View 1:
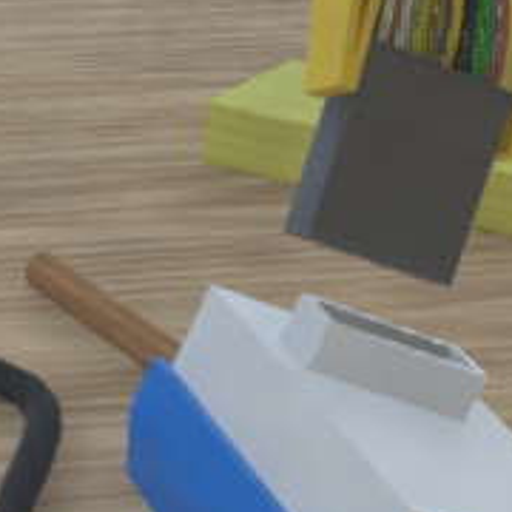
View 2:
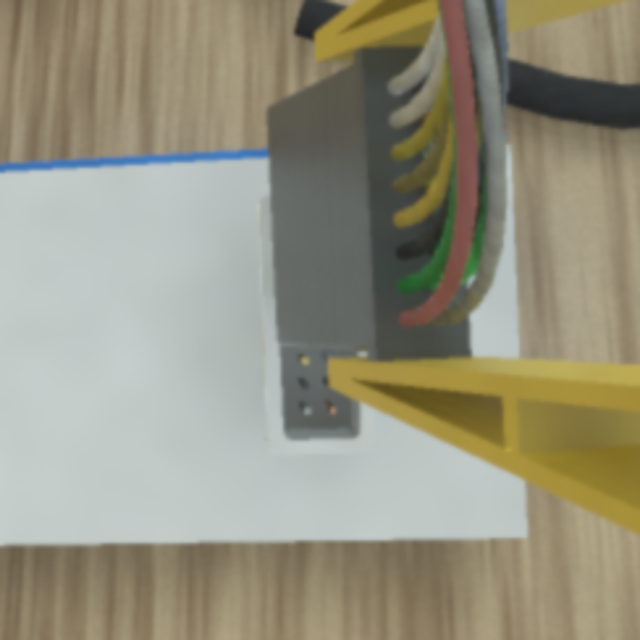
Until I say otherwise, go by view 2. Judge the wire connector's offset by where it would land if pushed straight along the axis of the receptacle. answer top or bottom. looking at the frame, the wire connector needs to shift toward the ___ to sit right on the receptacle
bottom
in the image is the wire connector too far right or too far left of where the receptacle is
too far left
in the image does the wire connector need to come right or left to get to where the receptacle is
right
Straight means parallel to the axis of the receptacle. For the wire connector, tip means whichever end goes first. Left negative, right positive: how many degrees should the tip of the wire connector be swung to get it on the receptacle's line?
15°
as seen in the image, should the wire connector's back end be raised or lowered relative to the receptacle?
it should be lowered.
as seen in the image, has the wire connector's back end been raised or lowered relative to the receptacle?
it's been raised.
